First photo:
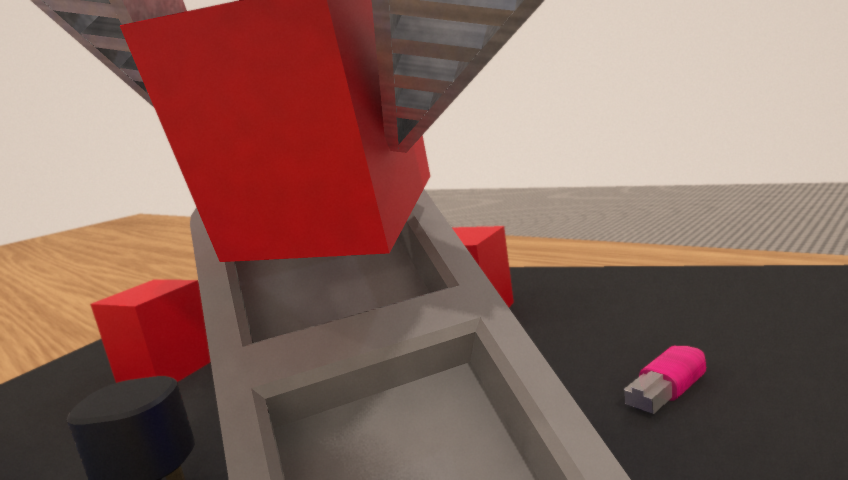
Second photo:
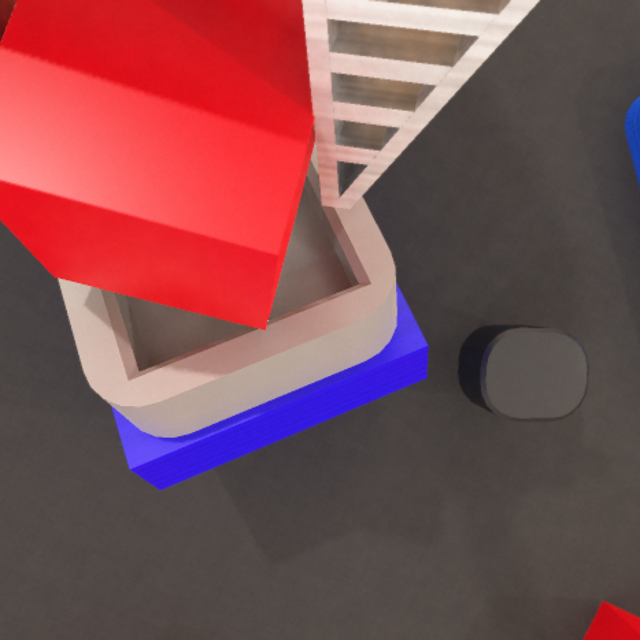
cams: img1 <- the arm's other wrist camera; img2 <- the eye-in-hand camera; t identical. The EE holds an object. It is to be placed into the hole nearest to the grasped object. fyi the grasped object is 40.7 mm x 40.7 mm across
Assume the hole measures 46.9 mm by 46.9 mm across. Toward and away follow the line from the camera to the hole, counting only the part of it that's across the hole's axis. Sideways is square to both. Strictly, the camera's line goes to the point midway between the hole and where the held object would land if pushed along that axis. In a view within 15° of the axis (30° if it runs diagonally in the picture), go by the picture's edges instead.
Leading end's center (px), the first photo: (334, 215)
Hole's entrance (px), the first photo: (328, 244)
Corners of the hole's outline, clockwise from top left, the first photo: (221, 210), (383, 178), (448, 282), (250, 337)
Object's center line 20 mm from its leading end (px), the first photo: (311, 138)
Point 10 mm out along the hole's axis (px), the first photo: (325, 213)
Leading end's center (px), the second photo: (190, 208)
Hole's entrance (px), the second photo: (213, 231)
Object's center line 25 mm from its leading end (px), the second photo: (180, 154)
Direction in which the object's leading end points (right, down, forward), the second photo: [-0.18, 0.19, 0.96]
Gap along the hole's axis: 9.1 mm
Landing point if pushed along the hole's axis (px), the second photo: (202, 233)
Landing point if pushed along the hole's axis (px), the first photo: (336, 243)

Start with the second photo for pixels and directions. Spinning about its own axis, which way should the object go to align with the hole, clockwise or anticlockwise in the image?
It should go anticlockwise.

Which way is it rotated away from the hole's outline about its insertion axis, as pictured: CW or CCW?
CW

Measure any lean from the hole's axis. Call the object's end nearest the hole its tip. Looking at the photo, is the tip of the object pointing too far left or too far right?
It's pointing too far left.

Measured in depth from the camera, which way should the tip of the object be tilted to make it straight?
Toward the camera

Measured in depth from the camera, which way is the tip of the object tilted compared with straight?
Away from the camera

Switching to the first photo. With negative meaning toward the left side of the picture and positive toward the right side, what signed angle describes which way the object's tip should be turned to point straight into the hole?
-10.3°

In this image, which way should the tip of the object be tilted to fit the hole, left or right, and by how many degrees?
Left, 10.3 degrees
